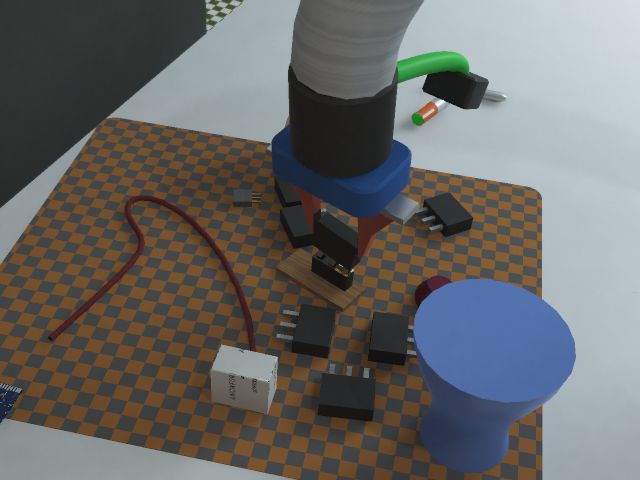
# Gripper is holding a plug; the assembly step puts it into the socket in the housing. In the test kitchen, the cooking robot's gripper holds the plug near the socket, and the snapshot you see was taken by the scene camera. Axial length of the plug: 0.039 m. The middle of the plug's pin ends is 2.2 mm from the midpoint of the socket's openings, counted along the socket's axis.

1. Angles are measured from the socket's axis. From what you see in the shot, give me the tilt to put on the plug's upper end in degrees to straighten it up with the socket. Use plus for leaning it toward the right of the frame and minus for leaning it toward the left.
-7°
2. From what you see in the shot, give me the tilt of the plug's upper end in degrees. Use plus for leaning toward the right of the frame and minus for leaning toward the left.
7°
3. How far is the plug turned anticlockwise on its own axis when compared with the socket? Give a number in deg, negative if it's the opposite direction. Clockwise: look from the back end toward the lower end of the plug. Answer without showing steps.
2
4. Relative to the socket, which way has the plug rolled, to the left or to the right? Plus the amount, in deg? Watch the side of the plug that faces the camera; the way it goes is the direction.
right, 2°
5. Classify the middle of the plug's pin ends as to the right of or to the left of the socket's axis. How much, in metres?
left, 0.001 m
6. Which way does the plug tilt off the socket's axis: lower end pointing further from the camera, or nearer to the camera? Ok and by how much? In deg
further, 5°
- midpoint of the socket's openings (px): x=333, y=263
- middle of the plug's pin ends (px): x=332, y=263
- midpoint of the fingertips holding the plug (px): x=338, y=242
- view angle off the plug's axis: 42°
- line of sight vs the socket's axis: 46°
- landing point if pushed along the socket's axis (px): x=332, y=265
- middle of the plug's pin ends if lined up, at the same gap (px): x=333, y=261
